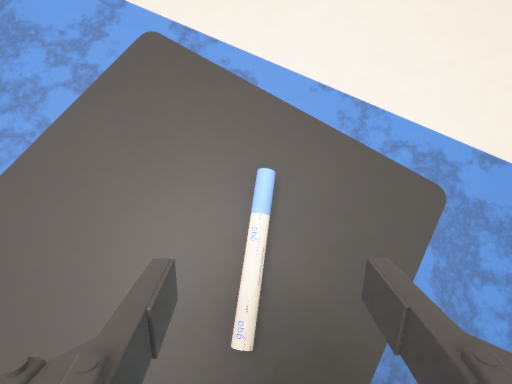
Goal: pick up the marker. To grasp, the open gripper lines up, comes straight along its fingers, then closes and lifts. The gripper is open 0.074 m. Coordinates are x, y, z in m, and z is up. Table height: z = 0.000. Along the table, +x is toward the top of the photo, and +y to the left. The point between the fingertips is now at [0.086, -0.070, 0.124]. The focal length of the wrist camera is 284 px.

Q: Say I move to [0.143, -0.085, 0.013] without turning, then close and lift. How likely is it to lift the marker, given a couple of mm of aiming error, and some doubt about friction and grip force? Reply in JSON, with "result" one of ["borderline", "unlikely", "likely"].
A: {"result": "borderline"}

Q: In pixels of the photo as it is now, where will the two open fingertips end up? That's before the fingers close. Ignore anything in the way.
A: [231, 210] and [320, 211]

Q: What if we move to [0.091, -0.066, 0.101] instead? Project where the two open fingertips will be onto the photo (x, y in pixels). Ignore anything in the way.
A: [179, 270] and [334, 269]

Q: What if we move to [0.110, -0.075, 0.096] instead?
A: [202, 231] and [345, 231]

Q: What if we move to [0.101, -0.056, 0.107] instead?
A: [156, 246] and [316, 246]
